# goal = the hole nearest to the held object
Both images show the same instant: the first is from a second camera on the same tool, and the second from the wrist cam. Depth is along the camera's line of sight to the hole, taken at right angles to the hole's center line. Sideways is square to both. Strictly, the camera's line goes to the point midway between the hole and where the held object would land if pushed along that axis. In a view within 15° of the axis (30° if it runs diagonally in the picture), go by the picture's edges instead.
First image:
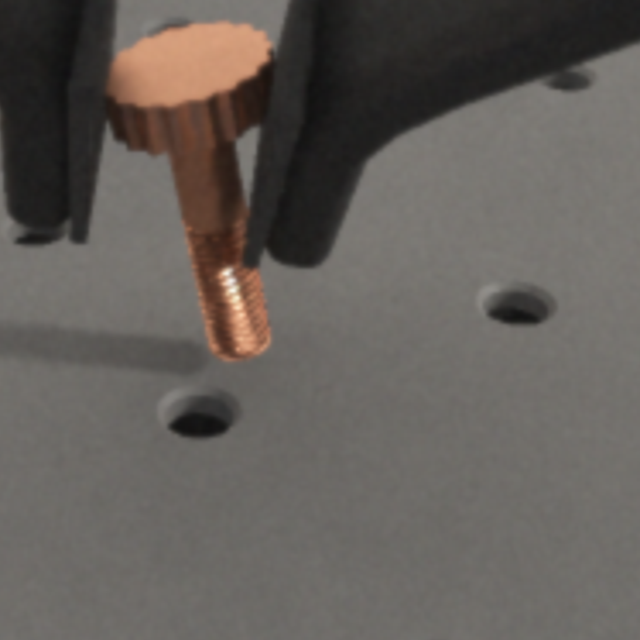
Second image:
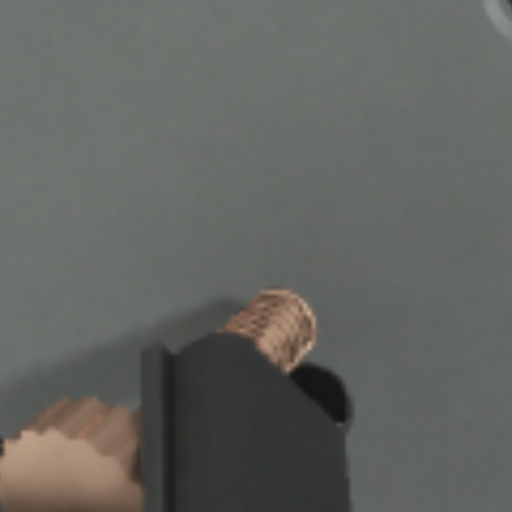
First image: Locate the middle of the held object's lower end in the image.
(240, 343)

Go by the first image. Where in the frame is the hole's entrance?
(199, 411)

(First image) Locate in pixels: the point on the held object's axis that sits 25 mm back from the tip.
(192, 100)

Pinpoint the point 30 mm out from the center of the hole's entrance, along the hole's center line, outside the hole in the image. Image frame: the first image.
(207, 107)

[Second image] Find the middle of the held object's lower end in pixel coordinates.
(284, 321)

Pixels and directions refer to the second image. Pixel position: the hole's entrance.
(306, 405)

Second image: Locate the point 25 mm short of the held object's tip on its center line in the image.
(105, 494)

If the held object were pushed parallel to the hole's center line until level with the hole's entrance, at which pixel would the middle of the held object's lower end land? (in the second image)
(294, 309)

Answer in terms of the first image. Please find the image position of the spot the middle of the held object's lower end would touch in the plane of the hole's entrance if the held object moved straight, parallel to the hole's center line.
(239, 363)

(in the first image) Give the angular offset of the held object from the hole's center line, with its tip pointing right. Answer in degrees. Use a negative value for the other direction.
+12

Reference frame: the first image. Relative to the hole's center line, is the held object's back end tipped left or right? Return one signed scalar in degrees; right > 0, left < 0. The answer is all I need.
-12

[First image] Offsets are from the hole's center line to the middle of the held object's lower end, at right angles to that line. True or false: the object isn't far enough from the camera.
False

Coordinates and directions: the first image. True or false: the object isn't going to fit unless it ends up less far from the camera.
True

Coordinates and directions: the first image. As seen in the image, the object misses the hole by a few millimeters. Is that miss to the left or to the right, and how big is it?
To the right, 3.6 mm

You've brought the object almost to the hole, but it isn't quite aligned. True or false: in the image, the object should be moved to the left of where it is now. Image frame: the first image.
True

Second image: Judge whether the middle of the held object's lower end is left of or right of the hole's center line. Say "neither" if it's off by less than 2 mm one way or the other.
left

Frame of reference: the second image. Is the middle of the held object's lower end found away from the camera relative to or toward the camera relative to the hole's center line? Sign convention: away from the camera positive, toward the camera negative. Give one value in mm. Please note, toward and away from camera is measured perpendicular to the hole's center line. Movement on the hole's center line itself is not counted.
-6.2

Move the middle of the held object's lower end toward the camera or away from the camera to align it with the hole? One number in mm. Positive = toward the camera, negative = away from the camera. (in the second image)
-6.2
